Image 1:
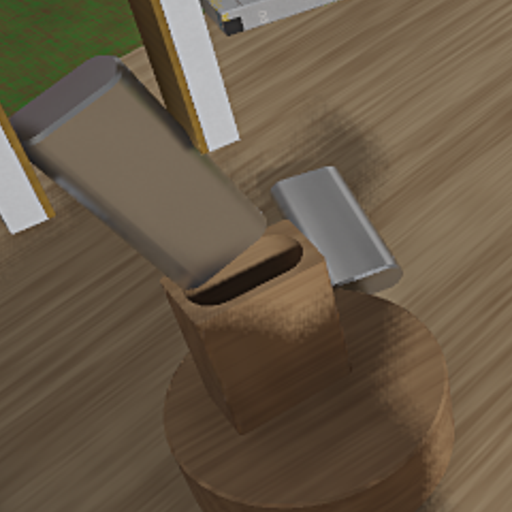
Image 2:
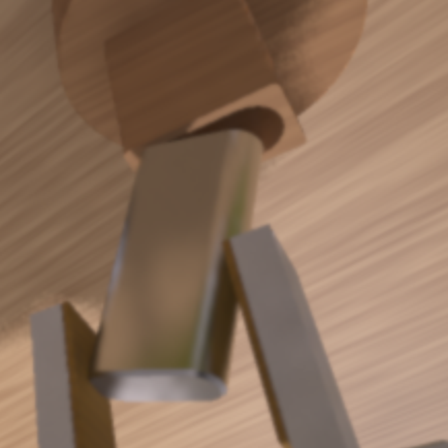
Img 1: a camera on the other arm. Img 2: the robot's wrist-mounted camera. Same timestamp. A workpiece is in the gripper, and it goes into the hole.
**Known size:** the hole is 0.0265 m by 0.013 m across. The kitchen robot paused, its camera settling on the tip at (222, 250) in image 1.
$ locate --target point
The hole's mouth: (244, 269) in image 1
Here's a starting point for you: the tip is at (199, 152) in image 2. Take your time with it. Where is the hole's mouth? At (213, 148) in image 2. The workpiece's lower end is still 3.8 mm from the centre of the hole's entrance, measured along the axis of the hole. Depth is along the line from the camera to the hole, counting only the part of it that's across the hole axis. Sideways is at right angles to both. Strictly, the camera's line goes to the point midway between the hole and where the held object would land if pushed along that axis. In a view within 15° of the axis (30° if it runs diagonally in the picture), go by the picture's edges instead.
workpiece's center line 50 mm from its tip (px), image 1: (65, 101)
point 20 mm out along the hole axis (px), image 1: (221, 200)
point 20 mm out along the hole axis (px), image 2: (235, 219)
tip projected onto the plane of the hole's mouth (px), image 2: (195, 139)
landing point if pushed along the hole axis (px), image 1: (226, 263)
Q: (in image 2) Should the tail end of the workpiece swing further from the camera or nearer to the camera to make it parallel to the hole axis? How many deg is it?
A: nearer, 3.7°
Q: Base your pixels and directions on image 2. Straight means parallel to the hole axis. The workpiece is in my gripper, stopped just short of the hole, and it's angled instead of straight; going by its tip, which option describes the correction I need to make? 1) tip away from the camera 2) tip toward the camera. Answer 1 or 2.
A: 1
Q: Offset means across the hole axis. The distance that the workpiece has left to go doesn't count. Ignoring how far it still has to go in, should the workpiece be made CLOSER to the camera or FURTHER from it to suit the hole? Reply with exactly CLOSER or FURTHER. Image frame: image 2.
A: FURTHER
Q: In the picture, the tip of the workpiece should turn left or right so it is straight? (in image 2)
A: left
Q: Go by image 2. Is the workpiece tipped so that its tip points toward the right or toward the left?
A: Its tip points toward the right.
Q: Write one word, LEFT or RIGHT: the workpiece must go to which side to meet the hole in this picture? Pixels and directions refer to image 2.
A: RIGHT
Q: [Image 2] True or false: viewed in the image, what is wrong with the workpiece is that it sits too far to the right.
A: False
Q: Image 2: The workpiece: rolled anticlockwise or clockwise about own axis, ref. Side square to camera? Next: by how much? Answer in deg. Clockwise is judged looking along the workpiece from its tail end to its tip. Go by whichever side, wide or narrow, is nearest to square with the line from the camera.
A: anticlockwise, 29.0°
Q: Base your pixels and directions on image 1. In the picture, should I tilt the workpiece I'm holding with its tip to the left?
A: Yes
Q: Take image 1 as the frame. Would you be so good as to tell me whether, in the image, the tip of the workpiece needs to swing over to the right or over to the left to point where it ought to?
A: It needs to swing 18.6° over to the left.
